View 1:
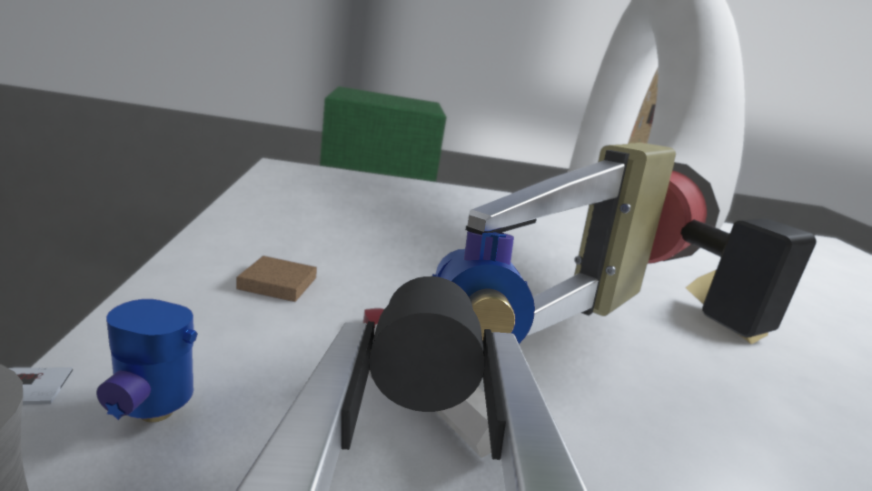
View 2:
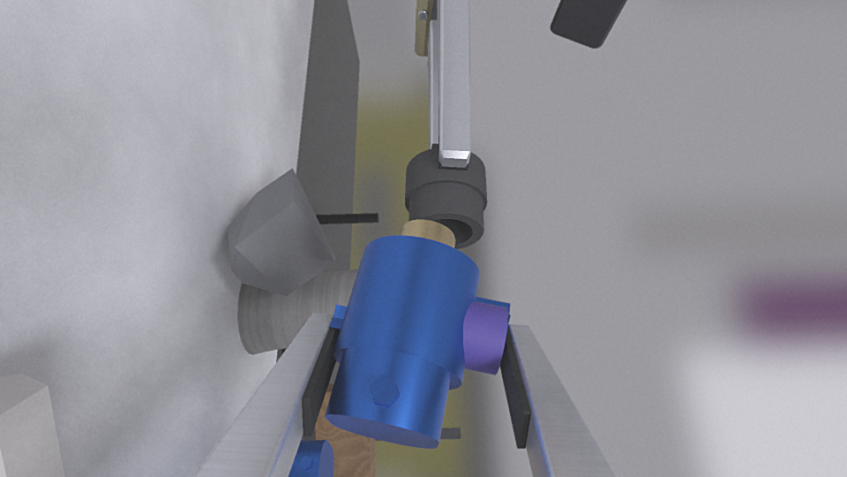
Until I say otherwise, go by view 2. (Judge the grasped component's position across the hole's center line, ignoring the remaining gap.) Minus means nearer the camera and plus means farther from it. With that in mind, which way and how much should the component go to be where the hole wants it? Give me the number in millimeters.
+19.2 mm
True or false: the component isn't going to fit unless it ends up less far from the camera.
False
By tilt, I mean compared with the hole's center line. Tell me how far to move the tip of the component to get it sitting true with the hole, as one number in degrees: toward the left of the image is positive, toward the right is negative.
11°
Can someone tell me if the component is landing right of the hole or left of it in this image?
It's landing left of it.
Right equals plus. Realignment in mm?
5.2 mm
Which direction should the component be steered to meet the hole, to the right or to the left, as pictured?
It should be steered to the right.
